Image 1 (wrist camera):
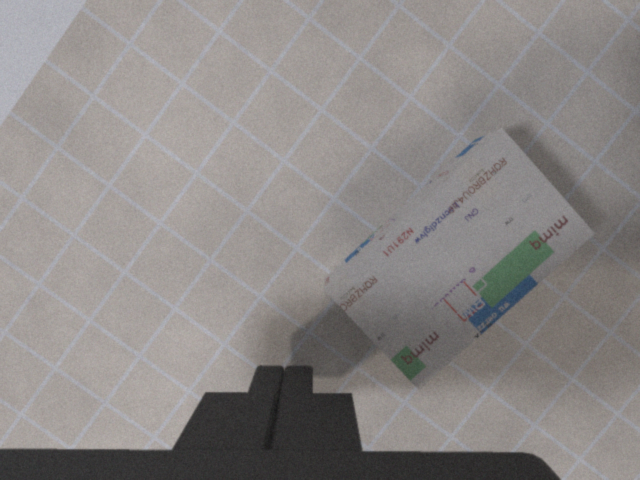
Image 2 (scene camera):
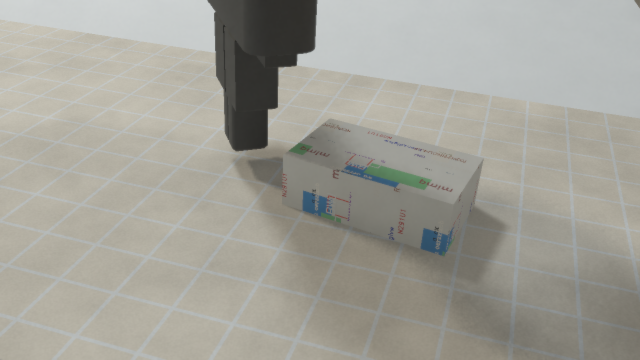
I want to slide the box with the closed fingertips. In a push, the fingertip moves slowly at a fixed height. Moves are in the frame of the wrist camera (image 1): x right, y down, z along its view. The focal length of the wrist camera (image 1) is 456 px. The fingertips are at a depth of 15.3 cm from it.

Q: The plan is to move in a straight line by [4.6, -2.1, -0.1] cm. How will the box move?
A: It slides, and turns counterclockwise by about 20° (seen from above).

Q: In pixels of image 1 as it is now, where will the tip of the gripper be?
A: [422, 325]

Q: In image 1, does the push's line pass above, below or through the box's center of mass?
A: Below it

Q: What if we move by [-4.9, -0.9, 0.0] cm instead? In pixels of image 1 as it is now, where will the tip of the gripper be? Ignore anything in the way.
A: [138, 358]

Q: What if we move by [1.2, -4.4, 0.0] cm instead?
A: [319, 256]

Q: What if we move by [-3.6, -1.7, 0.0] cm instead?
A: [177, 336]
